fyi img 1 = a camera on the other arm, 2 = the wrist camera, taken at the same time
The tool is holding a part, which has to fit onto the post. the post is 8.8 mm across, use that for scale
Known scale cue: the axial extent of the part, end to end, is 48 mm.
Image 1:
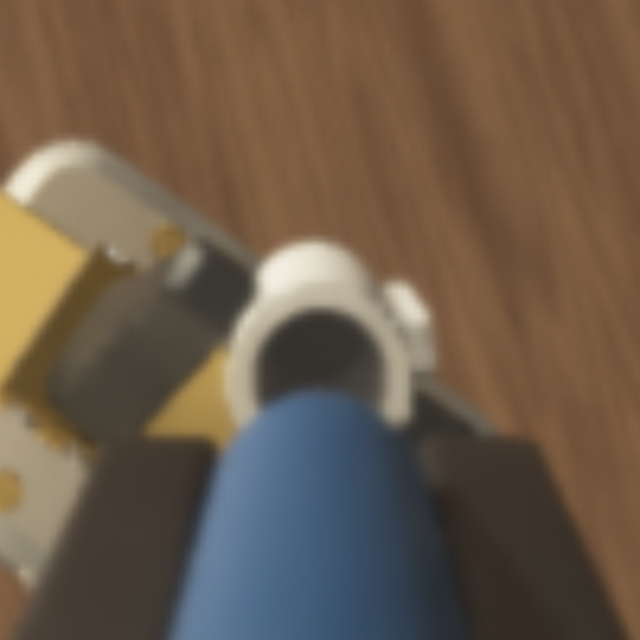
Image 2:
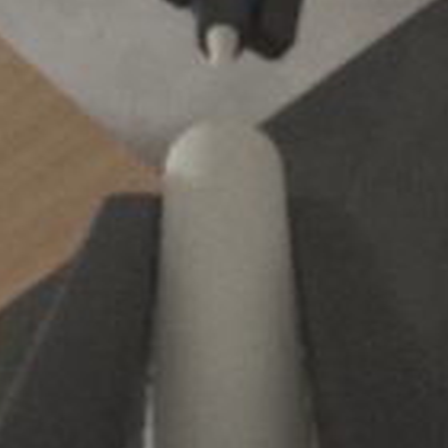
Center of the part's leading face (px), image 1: [320, 379]
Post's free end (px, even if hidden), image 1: [320, 436]
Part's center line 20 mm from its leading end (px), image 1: [317, 349]
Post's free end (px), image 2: [222, 66]
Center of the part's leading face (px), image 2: [223, 169]
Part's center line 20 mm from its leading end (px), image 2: [226, 291]
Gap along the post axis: 22.8 mm
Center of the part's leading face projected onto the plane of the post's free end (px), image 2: [222, 67]
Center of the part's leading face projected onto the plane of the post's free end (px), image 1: [320, 432]
